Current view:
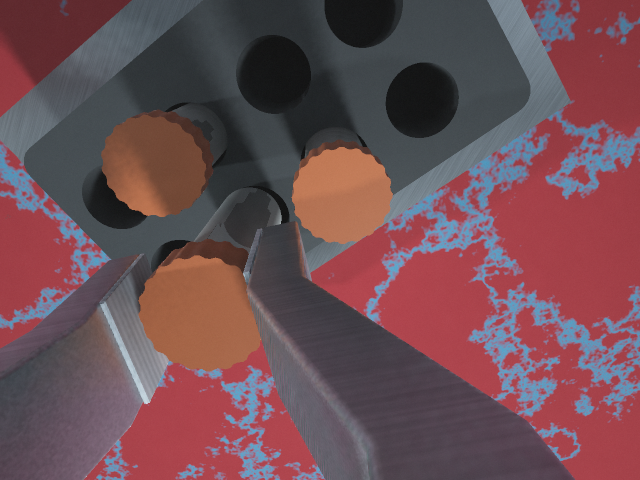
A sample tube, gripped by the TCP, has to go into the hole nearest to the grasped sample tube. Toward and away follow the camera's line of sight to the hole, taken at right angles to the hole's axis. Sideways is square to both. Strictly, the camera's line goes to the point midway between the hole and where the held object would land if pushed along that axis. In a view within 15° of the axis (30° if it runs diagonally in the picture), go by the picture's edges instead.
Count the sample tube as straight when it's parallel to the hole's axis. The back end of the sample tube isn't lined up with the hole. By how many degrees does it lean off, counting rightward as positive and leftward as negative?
-2°
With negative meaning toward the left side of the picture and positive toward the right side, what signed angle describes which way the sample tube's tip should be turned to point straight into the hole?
-2°
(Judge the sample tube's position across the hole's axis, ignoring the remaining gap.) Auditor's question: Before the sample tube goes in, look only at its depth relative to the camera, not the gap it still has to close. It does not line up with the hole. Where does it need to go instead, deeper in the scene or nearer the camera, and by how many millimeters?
Deeper in the scene, 1.0 mm
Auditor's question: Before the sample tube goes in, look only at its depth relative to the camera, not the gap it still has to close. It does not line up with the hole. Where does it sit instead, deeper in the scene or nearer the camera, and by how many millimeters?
Nearer the camera, 1.0 mm
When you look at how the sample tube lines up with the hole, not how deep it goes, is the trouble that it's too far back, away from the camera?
No
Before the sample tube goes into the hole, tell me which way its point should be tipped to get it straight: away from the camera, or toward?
Toward
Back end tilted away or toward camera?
toward
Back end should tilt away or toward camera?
away
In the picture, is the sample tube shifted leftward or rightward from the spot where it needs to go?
It's shifted leftward.
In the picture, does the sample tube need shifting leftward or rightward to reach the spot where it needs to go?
It needs shifting rightward.
